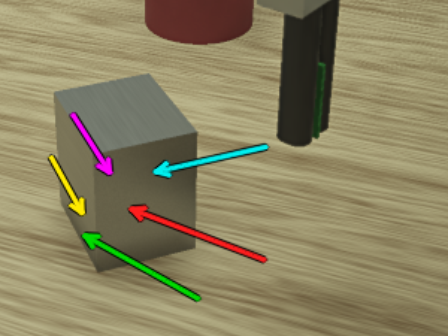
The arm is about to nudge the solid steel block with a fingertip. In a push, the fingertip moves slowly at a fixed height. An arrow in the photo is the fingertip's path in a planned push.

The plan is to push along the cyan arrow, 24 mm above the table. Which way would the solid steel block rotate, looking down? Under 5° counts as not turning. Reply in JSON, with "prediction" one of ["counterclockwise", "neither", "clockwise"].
{"prediction": "neither"}
